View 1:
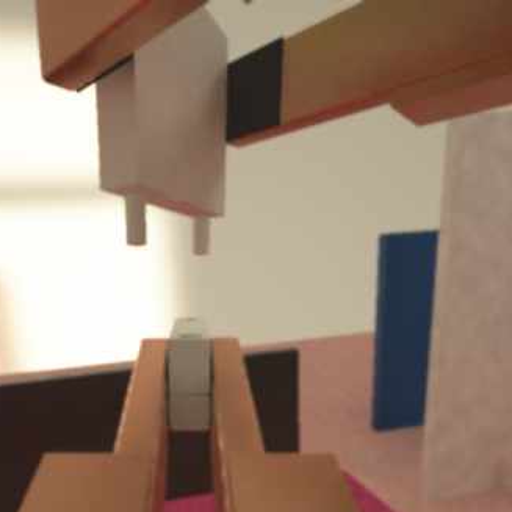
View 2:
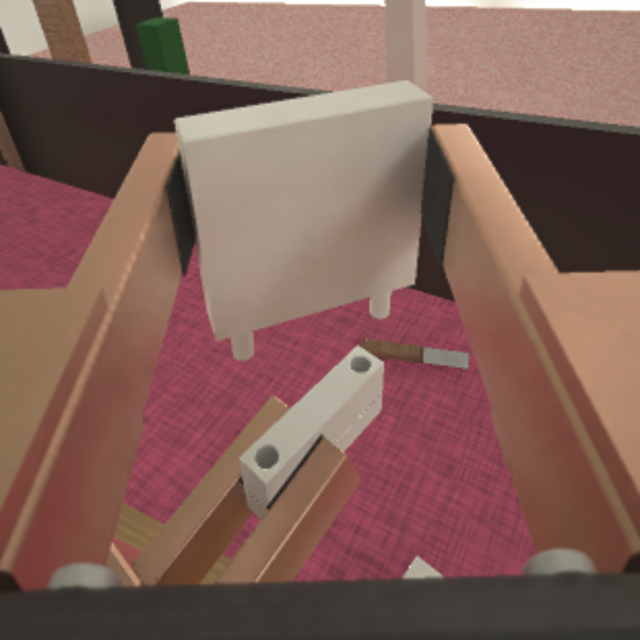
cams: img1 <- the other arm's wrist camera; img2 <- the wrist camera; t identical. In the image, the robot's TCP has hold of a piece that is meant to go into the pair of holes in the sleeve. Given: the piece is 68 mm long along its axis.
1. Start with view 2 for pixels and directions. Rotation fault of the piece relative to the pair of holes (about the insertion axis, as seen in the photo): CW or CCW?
CW
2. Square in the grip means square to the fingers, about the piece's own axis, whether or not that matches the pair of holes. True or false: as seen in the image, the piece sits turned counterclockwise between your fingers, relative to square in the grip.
True
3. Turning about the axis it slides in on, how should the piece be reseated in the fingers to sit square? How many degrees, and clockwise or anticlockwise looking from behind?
20 degrees clockwise
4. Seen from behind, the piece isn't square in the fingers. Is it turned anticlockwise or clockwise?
anticlockwise
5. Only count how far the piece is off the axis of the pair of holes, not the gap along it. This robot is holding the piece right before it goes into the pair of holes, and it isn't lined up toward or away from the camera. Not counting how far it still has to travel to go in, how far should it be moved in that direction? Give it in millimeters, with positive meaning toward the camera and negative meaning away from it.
+7.2 mm
